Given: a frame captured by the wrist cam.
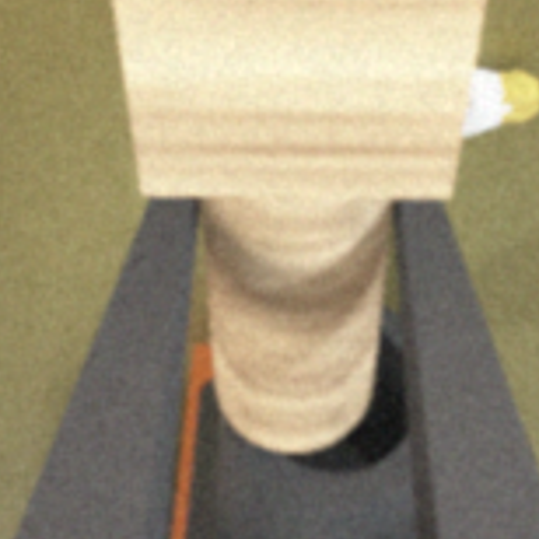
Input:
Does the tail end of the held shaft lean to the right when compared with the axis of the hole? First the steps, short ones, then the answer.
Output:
Leading end at (293, 378)
50 mm back along its center line: (296, 188)
If it were straight, that would be at (320, 189)
The difference has a component of 23.6 px to the left
At about 7.19 px/mm, that's 23.6 / 7.19 = 3.3 mm
Its tail end leans asin(3.3 / 50) = 4° that way, so its leading end points to the right
=> no
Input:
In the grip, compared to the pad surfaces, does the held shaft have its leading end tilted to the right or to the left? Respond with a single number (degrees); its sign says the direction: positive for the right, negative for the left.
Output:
0
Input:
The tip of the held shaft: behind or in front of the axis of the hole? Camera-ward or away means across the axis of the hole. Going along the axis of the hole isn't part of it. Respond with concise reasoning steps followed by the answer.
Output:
Leading end at (293, 378), hole at (333, 387)
Gap along the axis ≈ 3.3 mm
Pushed straight in, it lands at (292, 388)
Its miss has a component of 9.0 px toward the viewer
Scale that way ≈ 5.39 px/mm
Offset = 9.0 / 5.39 = 1.7 mm
=> in front
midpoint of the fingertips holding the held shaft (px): (298, 116)
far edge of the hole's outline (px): (344, 314)
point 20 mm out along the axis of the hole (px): (346, 323)
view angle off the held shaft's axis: 29°
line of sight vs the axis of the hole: 29°
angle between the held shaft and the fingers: 90°
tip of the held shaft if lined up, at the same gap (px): (335, 377)
